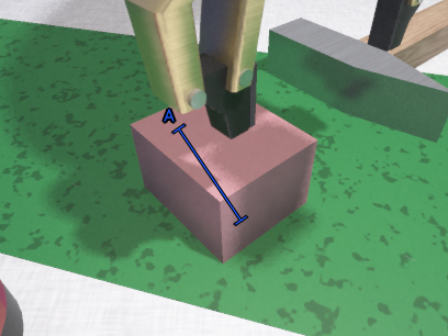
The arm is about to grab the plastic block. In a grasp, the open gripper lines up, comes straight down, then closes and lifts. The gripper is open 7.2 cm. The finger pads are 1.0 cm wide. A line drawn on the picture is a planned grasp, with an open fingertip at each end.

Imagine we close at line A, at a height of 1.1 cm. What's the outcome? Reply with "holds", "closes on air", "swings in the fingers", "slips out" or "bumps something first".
bumps something first
